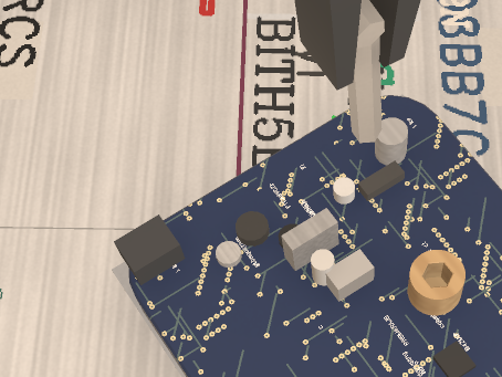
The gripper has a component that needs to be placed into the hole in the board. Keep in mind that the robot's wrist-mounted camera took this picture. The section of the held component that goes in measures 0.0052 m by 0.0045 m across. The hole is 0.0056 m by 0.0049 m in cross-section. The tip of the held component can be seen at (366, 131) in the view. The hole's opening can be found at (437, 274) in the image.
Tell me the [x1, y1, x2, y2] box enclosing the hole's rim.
[423, 262, 452, 286]

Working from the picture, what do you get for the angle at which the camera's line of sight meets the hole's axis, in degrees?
26

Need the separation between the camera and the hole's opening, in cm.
17.4 cm

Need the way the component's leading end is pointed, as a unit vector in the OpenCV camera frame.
[0.10, 0.19, 0.98]

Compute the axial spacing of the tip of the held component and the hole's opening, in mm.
18.0

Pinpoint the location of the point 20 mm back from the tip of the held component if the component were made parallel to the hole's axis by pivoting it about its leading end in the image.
(368, 54)

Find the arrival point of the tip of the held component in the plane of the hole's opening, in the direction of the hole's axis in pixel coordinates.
(365, 186)

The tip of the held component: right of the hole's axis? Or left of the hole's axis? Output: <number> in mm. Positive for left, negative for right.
15.0

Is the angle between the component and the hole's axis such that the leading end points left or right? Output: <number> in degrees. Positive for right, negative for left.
1

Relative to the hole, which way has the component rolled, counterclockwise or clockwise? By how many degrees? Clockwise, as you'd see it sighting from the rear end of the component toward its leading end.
2° clockwise

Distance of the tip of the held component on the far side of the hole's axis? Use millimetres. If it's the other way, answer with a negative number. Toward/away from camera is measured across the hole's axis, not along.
17.5

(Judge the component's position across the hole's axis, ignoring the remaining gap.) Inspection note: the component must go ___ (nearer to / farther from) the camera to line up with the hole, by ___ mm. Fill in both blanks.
Nearer to, 17.5 mm

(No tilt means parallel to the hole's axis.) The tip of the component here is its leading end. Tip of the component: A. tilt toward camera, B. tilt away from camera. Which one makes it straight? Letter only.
A

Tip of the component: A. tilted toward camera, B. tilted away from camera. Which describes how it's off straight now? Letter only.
B
